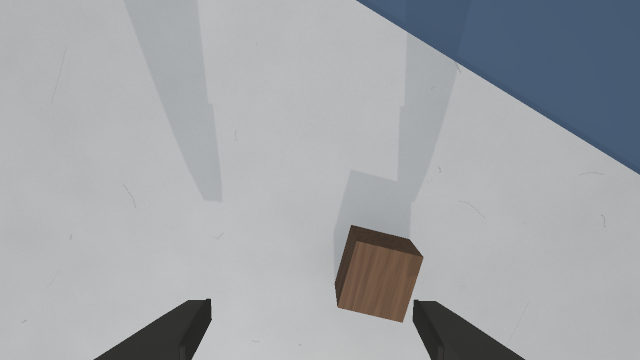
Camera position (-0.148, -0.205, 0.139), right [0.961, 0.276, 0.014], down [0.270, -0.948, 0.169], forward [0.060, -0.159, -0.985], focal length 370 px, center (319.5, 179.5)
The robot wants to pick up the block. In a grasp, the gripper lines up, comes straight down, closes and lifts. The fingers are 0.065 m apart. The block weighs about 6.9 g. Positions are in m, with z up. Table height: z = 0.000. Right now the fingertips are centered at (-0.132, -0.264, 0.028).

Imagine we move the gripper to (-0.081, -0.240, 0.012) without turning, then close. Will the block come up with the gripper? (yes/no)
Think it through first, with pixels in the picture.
Open fingertips: (375, 262) and (553, 263)
Their height above the table: 0.012 m
Way in: a finger hits the block at (374, 279).
Answer: no

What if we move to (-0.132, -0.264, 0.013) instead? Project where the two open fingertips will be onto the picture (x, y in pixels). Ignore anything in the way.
(223, 287) and (401, 287)

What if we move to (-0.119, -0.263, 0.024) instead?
(253, 310) and (446, 311)

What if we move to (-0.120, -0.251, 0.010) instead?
(264, 259) and (440, 260)
